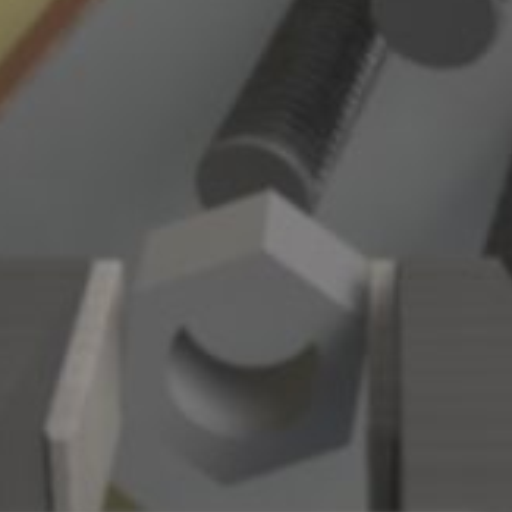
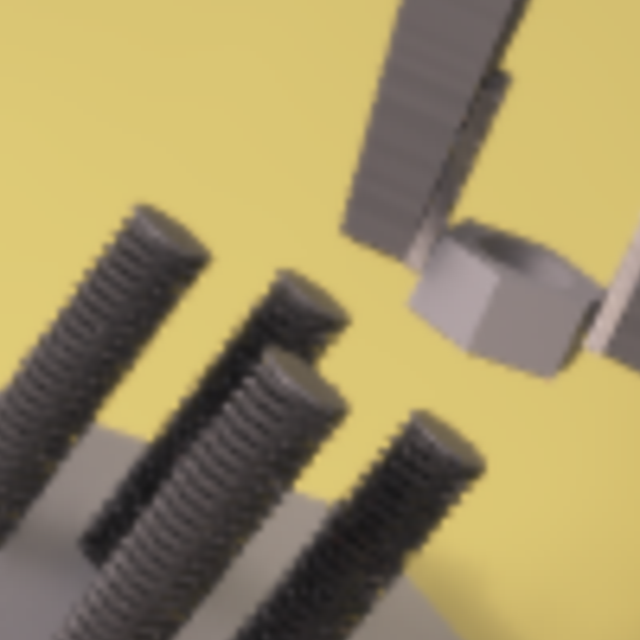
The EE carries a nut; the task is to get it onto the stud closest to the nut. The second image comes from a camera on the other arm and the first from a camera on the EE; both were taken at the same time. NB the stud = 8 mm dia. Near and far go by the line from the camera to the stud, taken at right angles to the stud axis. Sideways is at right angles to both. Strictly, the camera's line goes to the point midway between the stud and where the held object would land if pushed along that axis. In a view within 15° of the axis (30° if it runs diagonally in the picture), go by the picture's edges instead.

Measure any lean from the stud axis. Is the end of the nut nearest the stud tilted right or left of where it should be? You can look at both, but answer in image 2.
right
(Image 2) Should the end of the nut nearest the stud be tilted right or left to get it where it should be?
left
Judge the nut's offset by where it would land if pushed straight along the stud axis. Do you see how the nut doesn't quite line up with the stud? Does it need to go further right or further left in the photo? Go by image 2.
It needs to go further right.
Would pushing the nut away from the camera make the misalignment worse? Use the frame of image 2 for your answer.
Yes
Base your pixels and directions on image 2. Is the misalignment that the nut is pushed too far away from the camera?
Yes
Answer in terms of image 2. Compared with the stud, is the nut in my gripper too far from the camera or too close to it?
It's too far from the camera.
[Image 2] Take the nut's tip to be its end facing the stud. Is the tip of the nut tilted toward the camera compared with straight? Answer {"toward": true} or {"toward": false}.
{"toward": false}
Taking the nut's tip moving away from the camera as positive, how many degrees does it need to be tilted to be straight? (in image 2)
-8.0°
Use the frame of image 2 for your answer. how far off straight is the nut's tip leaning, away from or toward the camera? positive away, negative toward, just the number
+8.0°
